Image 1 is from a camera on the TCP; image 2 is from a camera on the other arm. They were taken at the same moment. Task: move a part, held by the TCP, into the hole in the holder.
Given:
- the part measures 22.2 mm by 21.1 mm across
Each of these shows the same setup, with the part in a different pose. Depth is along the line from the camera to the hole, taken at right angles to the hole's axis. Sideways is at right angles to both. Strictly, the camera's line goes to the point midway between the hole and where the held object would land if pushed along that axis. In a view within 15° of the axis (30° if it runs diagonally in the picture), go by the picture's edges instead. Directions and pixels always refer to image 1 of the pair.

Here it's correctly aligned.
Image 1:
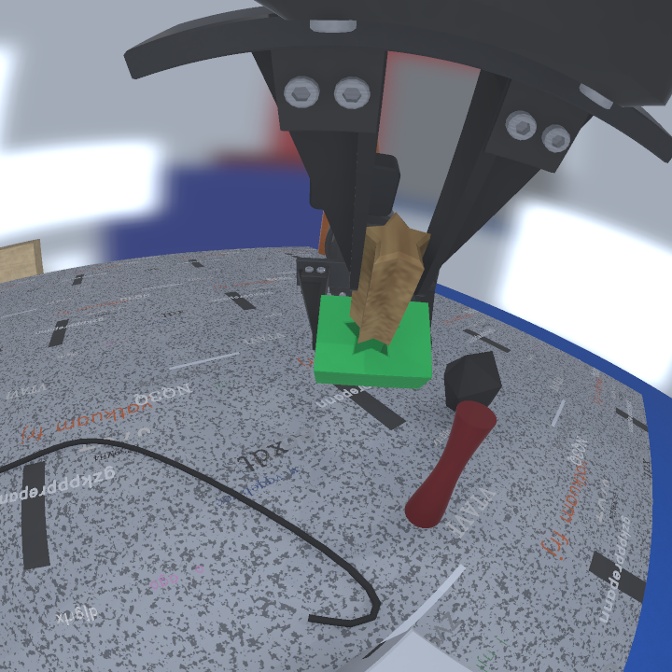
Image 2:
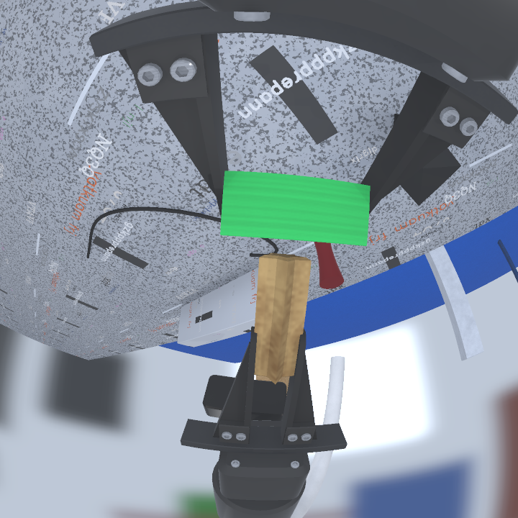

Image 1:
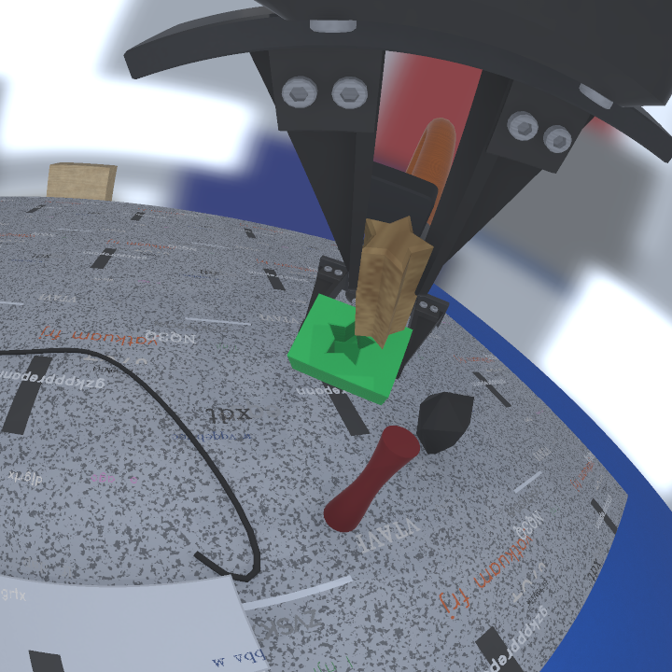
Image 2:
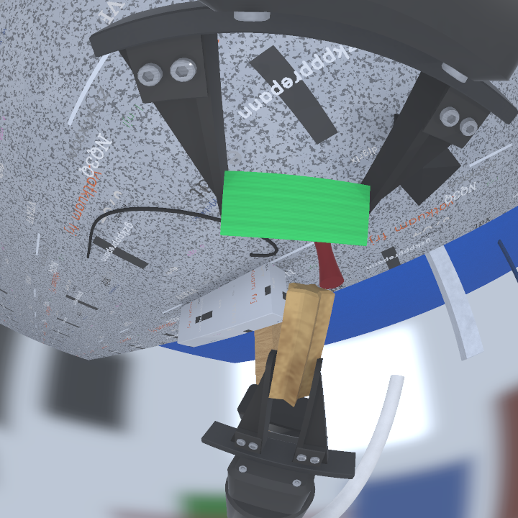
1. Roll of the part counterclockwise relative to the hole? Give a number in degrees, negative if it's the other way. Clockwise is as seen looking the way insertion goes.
-7

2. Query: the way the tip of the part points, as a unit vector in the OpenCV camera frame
[0.04, 0.39, 0.92]

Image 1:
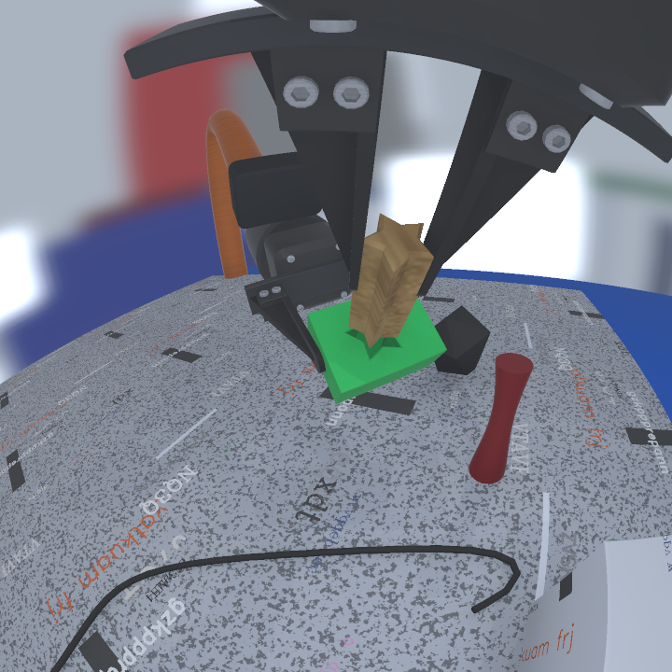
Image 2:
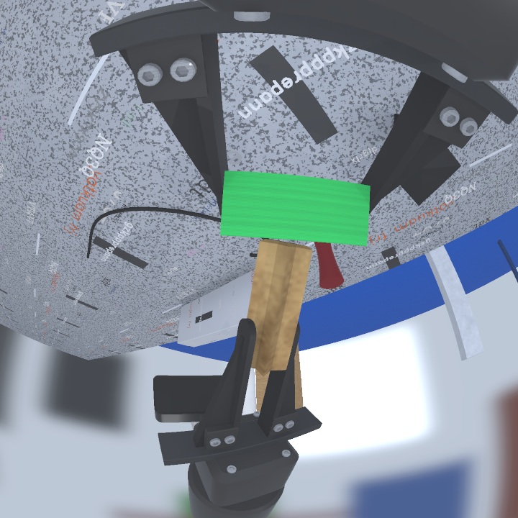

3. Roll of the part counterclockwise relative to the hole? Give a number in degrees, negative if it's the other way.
0

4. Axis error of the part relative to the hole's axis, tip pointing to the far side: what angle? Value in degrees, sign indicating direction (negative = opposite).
4

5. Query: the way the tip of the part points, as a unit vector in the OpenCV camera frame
[-0.01, 0.39, 0.92]

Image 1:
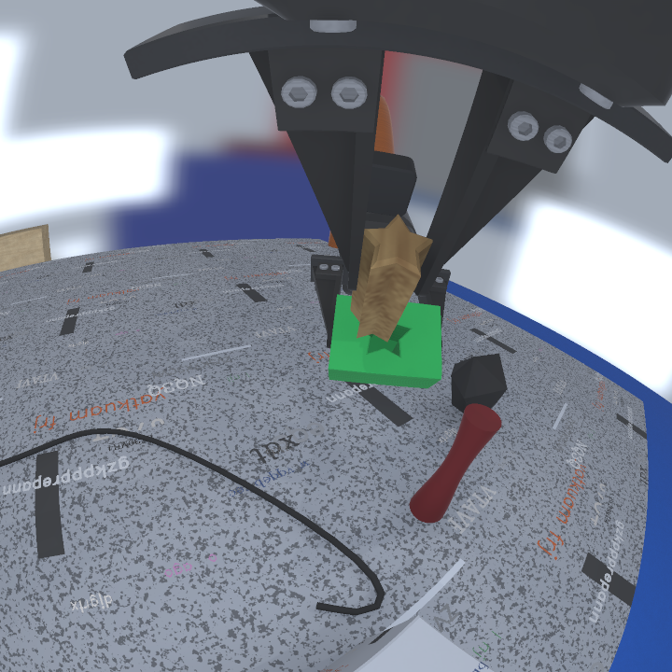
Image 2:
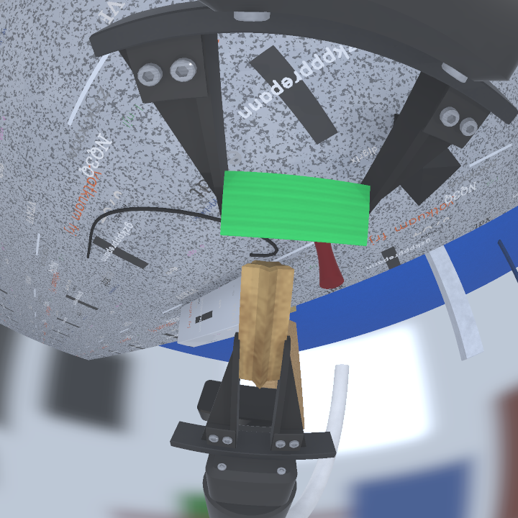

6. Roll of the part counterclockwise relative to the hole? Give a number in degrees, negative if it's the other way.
-2

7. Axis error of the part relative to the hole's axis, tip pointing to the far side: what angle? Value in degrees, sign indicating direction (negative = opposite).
2

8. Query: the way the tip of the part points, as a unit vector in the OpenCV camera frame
[0.00, 0.32, 0.95]

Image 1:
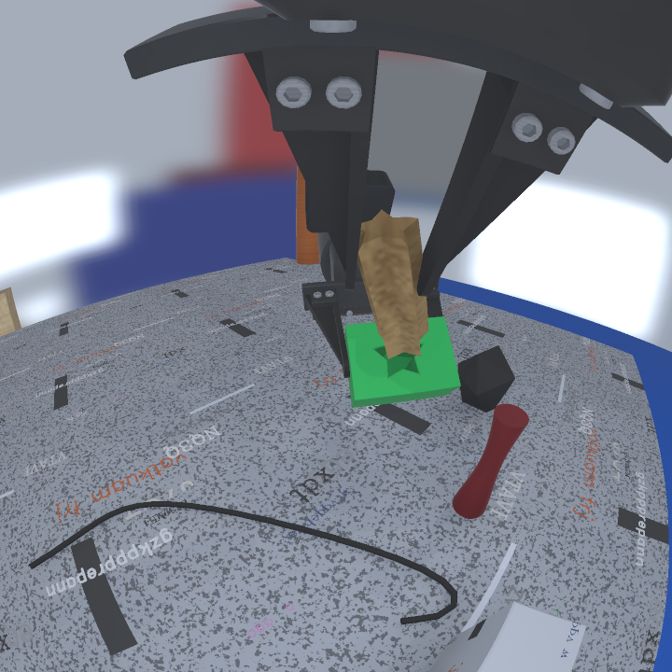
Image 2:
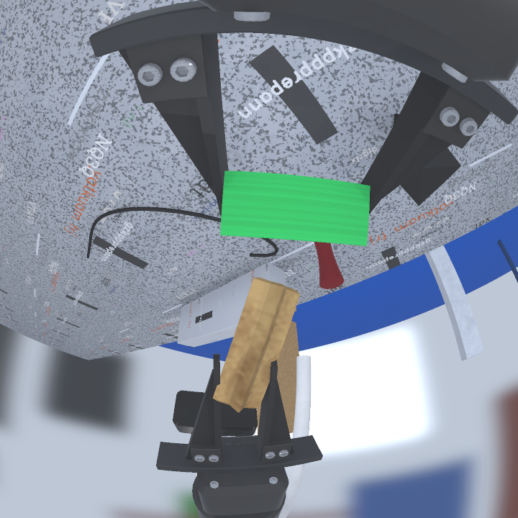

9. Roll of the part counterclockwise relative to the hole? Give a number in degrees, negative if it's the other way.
-10

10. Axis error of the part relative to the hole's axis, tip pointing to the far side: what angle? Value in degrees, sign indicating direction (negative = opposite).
-2

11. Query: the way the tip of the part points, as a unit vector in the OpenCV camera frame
[0.28, 0.57, 0.77]

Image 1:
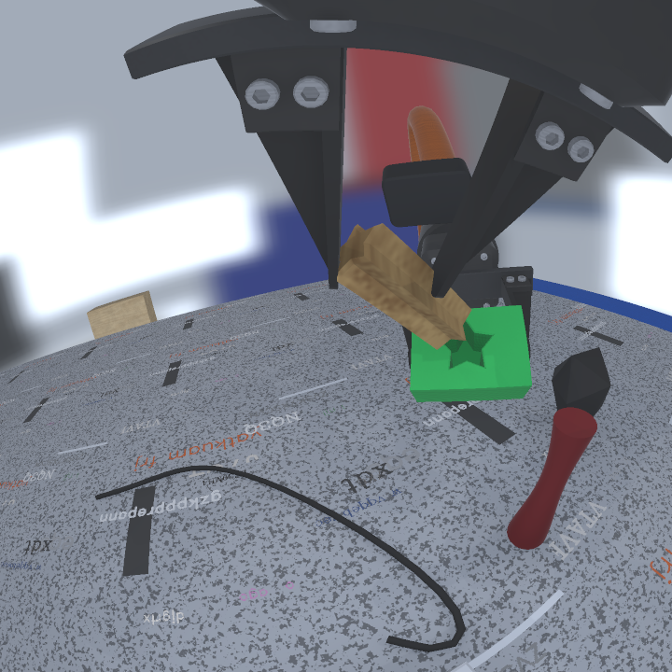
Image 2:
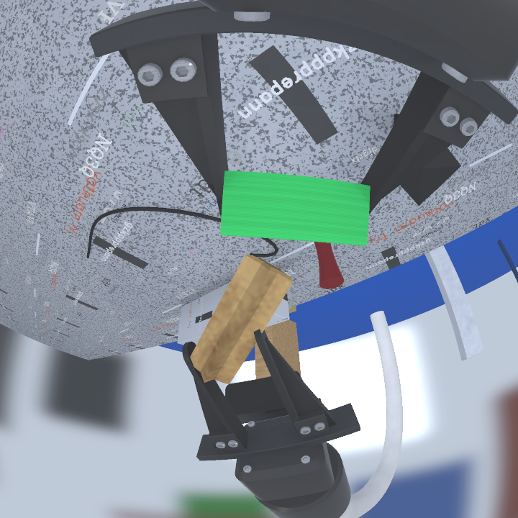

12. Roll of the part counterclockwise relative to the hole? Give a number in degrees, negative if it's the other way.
3

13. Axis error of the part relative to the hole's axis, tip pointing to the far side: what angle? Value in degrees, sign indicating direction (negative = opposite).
-2

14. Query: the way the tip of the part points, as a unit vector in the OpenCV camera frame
[0.74, 0.39, 0.55]
